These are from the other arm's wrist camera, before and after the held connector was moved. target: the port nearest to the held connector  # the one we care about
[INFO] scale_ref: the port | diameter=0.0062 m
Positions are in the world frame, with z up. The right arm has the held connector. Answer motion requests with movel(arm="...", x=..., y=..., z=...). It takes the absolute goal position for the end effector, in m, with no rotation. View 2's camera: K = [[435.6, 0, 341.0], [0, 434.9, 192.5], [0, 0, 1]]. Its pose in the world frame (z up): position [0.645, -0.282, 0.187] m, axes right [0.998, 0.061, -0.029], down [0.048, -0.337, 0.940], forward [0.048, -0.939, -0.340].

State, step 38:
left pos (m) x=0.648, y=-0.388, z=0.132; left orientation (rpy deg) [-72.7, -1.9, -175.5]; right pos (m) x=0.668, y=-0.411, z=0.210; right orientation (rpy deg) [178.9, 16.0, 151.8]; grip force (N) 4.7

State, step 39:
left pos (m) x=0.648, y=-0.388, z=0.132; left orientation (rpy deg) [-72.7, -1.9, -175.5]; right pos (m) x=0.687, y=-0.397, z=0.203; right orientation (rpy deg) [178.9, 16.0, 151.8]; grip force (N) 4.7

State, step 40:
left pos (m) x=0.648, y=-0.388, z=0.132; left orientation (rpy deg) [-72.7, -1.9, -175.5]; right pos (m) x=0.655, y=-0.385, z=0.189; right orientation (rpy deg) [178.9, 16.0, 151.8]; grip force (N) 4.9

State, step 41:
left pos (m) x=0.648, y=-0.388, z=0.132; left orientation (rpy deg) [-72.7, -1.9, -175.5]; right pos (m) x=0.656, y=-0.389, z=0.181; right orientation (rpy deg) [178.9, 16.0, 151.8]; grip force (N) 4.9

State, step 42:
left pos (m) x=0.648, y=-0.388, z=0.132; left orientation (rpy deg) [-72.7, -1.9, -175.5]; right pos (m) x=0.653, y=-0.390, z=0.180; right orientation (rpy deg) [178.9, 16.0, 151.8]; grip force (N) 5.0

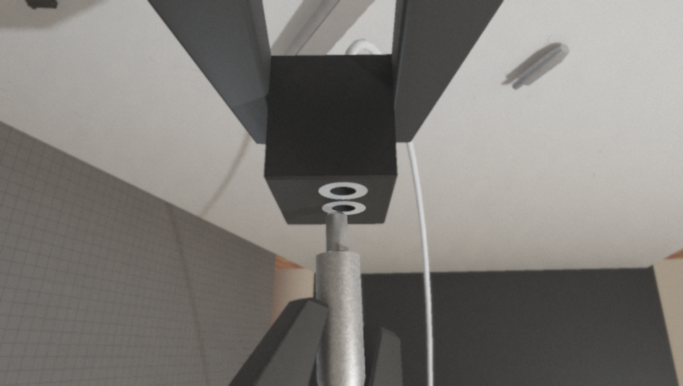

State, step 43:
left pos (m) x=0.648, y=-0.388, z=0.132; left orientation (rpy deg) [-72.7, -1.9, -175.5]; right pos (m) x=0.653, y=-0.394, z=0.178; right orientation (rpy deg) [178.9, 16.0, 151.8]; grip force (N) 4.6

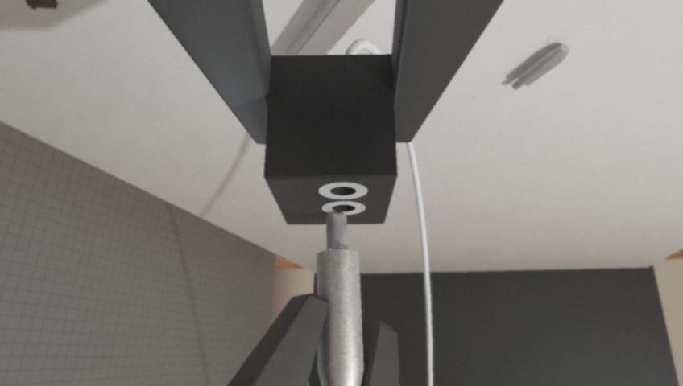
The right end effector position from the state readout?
x=0.653, y=-0.394, z=0.178

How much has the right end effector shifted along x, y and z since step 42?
x=0.000, y=-0.004, z=-0.002

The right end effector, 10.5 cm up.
movel(arm="right", x=0.653, y=-0.394, z=0.283)
